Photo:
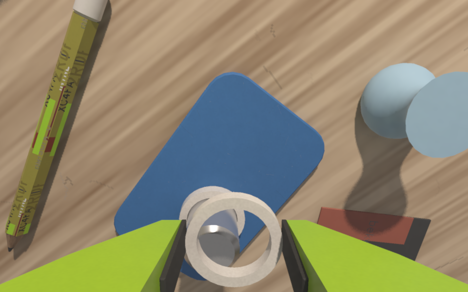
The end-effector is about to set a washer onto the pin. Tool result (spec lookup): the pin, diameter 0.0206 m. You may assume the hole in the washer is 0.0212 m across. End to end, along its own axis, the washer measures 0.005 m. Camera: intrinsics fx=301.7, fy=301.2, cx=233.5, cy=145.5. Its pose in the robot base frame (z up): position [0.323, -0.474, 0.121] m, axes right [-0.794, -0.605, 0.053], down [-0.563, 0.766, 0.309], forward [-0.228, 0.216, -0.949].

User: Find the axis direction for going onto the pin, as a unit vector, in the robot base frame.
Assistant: [0.00, 0.00, -1.00]

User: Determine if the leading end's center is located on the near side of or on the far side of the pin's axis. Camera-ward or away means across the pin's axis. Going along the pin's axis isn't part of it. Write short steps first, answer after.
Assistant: Leading end at (234, 235), pin at (211, 253)
Gap along the axis ≈ 12.7 mm
Pushed straight on, it lands at (232, 213)
Its miss has a component of 39.5 px to the near side
Scale that way ≈ 2.48 px/mm
Offset = 39.5 / 2.48 = 15.9 mm
Answer: Near side

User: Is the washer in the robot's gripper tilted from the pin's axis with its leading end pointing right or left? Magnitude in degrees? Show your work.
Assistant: Leading end at (234, 235)
10 mm back along its center line: (234, 254)
If it were straight, that would be at (235, 257)
The difference has a component of 1.9 px left
At about 3.75 px/mm, that's 1.9 / 3.75 = 0.5 mm
Its rear end leans asin(0.5 / 10) = 3° that way, so its leading end points right
Answer: 3 deg right

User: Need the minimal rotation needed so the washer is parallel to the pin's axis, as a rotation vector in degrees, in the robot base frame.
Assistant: [-3, -6, 0]

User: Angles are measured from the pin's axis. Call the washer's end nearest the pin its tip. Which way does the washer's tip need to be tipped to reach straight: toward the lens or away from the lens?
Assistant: Toward the lens, by 7°.

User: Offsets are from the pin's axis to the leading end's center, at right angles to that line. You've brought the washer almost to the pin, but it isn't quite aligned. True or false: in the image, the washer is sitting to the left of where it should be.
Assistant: False

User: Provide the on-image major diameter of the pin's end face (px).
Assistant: 47

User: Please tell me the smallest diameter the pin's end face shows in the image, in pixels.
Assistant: 39

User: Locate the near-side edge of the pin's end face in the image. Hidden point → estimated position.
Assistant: (210, 233)

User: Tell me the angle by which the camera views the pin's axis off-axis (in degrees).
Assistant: 38

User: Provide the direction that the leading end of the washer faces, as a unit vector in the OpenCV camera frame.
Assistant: [0.00, -0.20, 0.98]
